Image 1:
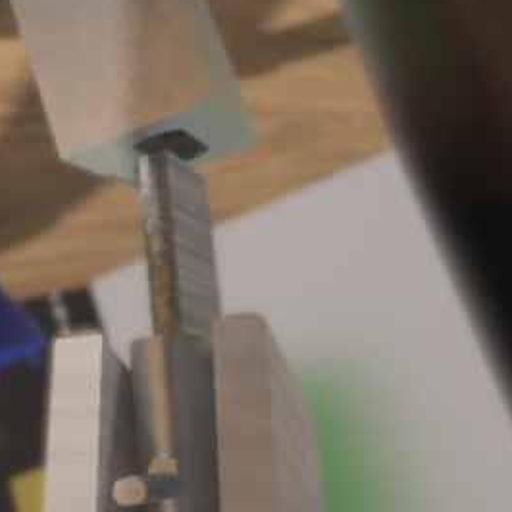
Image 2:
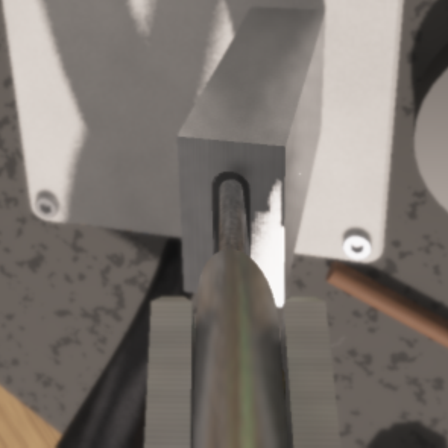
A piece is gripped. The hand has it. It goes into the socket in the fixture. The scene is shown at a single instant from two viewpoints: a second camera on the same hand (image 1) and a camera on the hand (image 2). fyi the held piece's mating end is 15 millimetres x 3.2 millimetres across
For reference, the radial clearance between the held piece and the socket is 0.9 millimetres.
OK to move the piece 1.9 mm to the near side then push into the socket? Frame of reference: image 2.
No. That move goes the wrong way. Tilt the piece's tail end 14° left and 3° to the near side, pivoting on its leading end. Turn it 5° clockwise, as seen from its tail end. Move the piece 1.9 mm to the far side. Then push it straight in.
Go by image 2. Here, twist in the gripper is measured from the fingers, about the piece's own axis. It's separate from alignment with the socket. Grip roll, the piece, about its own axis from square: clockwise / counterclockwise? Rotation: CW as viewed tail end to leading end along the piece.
Counterclockwise
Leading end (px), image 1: (172, 166)
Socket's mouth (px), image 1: (172, 149)
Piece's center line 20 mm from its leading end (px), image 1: (194, 371)
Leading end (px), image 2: (235, 219)
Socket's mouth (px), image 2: (231, 223)
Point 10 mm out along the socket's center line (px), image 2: (216, 266)
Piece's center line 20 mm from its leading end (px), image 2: (238, 332)
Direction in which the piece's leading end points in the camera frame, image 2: [0.07, -0.52, 0.85]
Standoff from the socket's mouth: 1.3 mm
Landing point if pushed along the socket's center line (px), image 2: (236, 214)
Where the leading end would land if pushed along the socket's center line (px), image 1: (168, 154)
